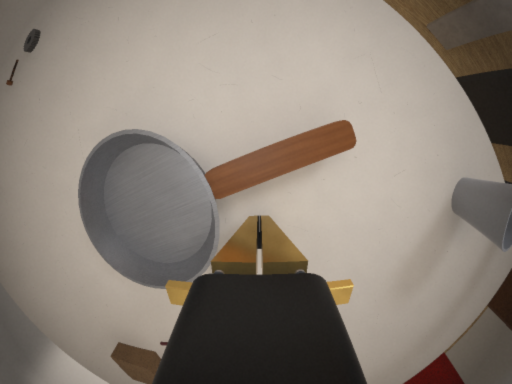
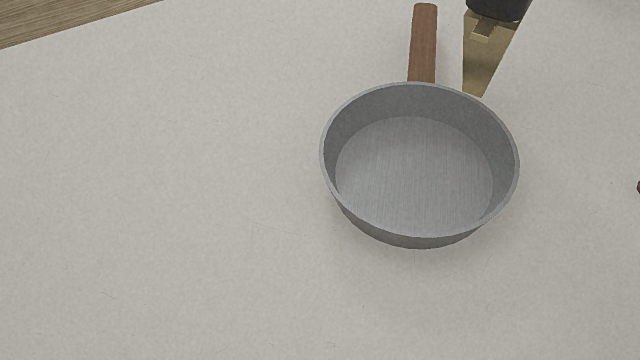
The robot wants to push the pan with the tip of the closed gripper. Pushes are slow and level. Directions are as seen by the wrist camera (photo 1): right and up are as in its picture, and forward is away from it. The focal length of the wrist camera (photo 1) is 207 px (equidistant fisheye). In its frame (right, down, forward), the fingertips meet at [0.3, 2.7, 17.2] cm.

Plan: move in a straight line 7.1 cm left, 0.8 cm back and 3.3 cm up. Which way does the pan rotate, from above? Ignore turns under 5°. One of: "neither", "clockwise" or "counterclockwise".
counterclockwise

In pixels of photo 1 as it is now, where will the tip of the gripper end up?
[174, 185]

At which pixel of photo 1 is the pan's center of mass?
[155, 207]
